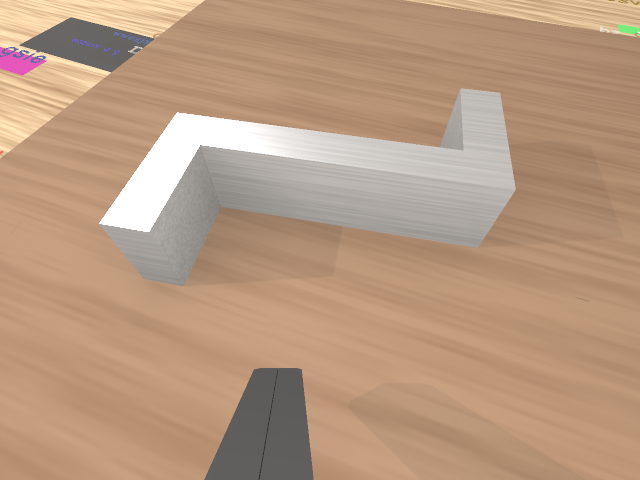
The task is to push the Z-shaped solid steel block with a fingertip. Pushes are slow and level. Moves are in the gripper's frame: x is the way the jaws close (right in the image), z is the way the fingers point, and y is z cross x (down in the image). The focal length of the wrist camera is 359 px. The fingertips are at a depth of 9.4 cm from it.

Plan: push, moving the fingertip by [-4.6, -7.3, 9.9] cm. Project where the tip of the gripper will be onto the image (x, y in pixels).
[197, 102]

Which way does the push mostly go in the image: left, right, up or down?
up

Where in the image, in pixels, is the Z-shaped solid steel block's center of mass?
[330, 181]

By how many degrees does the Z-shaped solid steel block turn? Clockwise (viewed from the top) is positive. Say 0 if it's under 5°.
32

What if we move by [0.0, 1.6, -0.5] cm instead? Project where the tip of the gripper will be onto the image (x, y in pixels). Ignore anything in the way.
[279, 442]
